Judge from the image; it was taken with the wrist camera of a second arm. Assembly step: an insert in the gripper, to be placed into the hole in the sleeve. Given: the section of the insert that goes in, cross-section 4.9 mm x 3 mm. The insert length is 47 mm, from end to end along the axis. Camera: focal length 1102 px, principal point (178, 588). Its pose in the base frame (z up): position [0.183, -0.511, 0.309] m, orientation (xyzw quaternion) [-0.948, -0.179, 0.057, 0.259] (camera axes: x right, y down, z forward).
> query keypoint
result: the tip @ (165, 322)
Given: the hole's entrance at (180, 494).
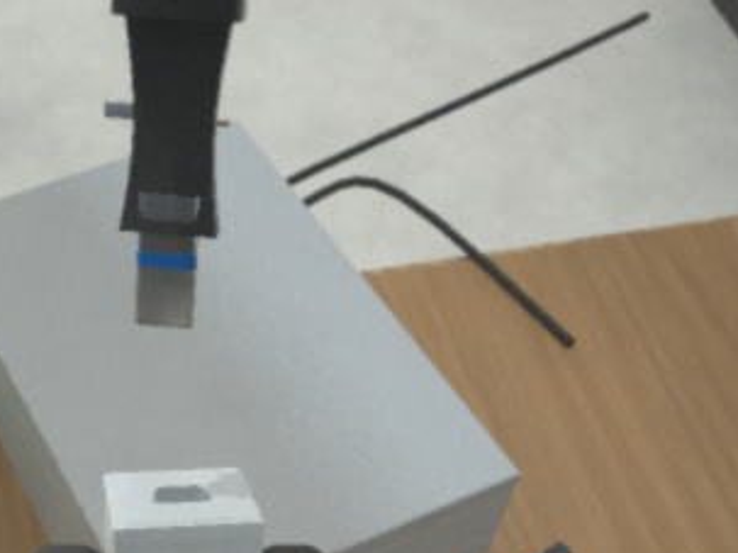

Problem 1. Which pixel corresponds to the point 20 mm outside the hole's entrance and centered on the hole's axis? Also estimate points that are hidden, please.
(183, 278)
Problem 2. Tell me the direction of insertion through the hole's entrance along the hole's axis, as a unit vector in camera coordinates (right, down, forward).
[-0.01, 0.87, 0.50]
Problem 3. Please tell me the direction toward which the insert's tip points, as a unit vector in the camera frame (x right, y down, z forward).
[-0.05, 0.86, 0.50]
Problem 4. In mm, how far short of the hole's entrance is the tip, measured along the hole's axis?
16.9 mm
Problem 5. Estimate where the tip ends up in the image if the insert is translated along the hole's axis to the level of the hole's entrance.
(164, 503)
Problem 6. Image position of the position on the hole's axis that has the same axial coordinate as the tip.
(182, 315)
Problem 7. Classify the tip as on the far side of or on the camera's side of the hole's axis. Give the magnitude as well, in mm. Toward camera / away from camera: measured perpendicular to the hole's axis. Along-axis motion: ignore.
Camera's side, 2.0 mm
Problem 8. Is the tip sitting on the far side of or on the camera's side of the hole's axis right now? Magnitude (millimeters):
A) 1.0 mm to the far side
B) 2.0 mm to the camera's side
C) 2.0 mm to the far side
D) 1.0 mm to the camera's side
B
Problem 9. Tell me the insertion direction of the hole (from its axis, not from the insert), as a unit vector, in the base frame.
[0.16, -0.46, -0.87]
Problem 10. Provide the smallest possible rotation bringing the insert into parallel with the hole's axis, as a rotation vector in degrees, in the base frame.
[1, -2, 1]
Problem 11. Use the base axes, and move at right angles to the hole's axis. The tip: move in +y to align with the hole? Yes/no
Yes
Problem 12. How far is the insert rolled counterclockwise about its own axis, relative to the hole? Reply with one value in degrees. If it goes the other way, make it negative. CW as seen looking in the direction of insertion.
-15
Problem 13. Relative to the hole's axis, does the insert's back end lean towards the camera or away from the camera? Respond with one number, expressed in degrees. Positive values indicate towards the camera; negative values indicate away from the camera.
0
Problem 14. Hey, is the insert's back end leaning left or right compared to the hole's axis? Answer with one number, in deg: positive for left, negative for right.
-3
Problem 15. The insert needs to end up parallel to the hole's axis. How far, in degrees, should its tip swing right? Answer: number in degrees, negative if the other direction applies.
+3
